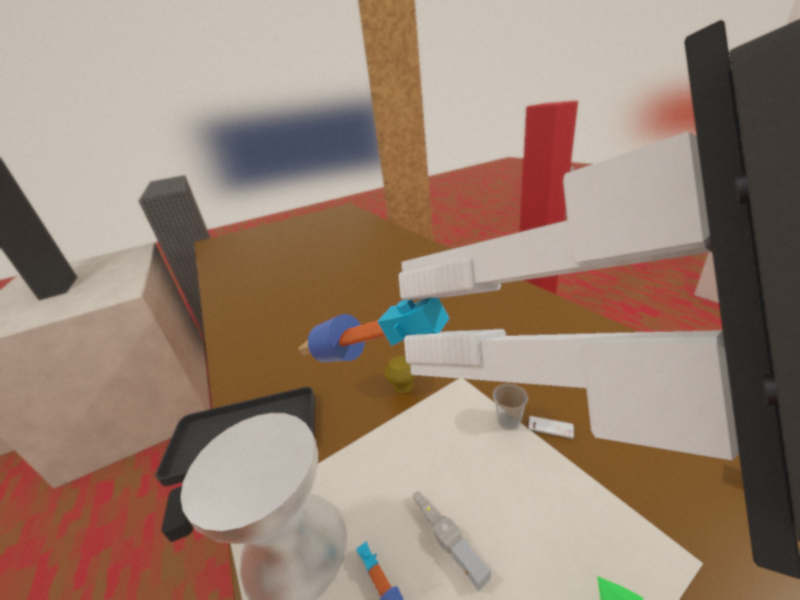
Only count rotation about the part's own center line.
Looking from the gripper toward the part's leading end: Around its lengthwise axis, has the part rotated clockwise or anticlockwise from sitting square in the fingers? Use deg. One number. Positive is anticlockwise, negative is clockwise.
29

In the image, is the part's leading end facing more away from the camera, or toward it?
Away
